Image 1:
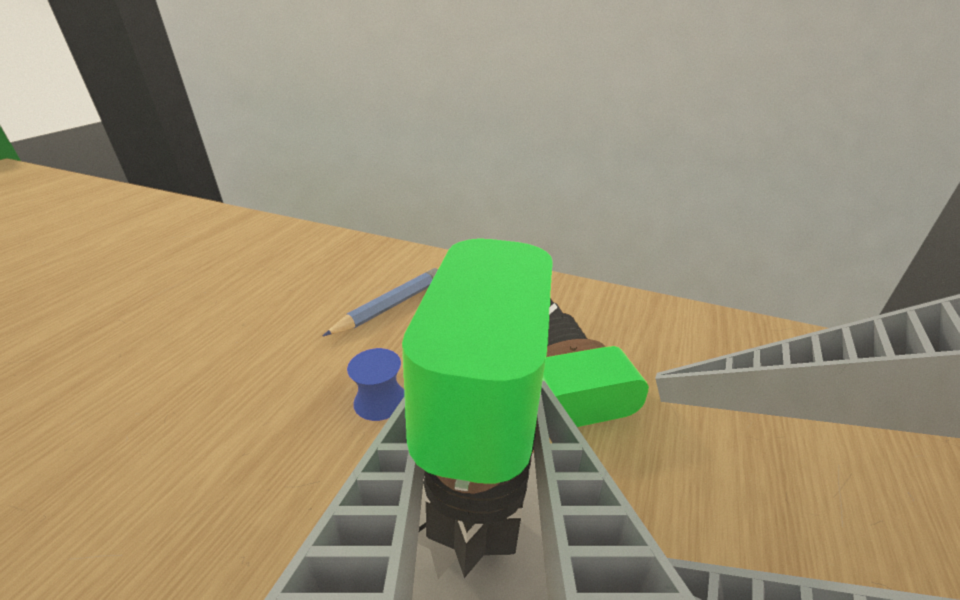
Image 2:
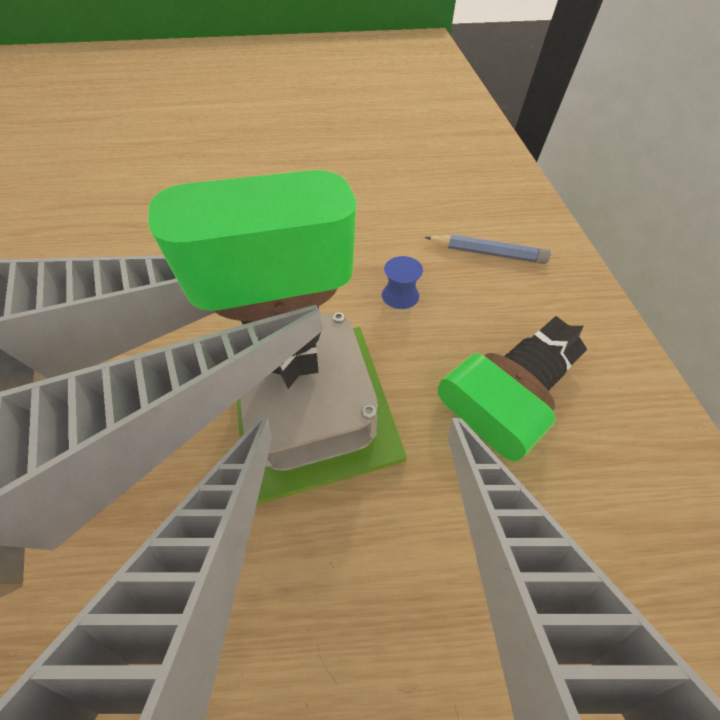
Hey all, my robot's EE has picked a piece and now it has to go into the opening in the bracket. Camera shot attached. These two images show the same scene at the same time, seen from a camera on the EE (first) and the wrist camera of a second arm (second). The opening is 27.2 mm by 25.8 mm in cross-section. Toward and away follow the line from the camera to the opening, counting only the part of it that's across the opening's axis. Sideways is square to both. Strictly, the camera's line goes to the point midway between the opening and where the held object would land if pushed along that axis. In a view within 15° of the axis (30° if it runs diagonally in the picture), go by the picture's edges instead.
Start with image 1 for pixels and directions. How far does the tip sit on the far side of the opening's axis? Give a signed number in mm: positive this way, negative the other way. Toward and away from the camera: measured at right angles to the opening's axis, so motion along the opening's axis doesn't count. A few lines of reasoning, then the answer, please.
Image 1: tip at (472, 533), opening at (449, 531)
Image 2: tip at (292, 364), opening at (292, 355)
Let g be the gap along the axis, d the offset away from image 1's camera, and s the offset to the right in image 1
s ≈ 7.0 mm
In image 1 it looks -1.3 mm out along the axis: 0.49 g + 0.87 d - 0.04 s = -1.3
In image 2 it looks -1.5 mm across the axis (right is positive): 0.99 d + 0.17 s = -1.5
Solving: g = 2.7 mm, d = -2.7 mm
Answer: -2.7
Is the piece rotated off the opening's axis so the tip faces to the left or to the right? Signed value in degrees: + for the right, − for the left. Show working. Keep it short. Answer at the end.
Tip at (472, 533)
50 mm back along its center line: (480, 414)
If it were straight, that would be at (471, 422)
The difference has a component of 10.6 px to the right
At about 4.09 px/mm, that's 10.6 / 4.09 = 2.6 mm
Its rear end leans asin(2.6 / 50) = 3° that way, so its tip points to the left
Answer: -3
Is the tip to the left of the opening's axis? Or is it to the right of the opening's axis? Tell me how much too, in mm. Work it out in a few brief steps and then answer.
Tip at (472, 533), opening at (449, 531)
Gap along the axis ≈ 2.8 mm
Pushed straight in, it lands at (472, 538)
Its miss has a component of 22.8 px to the right
Scale that way ≈ 3.25 px/mm
Offset = 22.8 / 3.25 = 7.0 mm
Answer: 7.0 mm right
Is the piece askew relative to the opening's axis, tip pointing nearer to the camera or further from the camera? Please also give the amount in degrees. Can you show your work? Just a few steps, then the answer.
If it were straight, the piece would be seen about 29° from end-on
It's seen about 32° from end-on
Its rear end leans 32 - 29 = 3° further from the camera, so its tip points nearer to the camera
Answer: 3° nearer
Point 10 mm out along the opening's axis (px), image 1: (448, 513)
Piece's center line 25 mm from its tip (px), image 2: (285, 333)
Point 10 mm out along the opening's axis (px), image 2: (288, 343)
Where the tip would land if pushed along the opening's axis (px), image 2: (293, 367)
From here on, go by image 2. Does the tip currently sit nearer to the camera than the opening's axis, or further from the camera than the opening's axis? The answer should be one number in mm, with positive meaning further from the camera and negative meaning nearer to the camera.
-7.4
